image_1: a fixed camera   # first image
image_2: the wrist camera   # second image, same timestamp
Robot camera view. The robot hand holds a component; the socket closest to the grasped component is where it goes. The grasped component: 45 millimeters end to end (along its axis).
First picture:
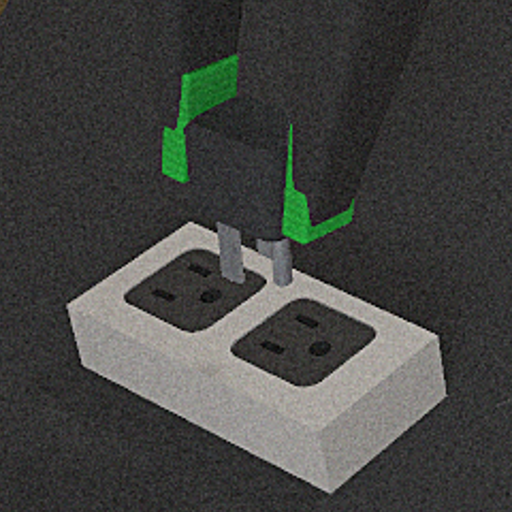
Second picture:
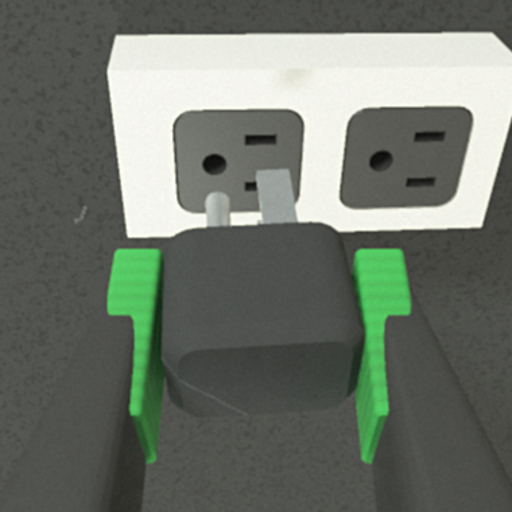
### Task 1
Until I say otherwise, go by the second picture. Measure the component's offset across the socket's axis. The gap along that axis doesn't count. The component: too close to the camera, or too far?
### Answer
Too close
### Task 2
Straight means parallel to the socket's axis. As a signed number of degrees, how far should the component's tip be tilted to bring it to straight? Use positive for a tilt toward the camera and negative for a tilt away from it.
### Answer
-6°
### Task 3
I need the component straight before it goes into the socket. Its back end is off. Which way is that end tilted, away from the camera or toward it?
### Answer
Away from the camera.
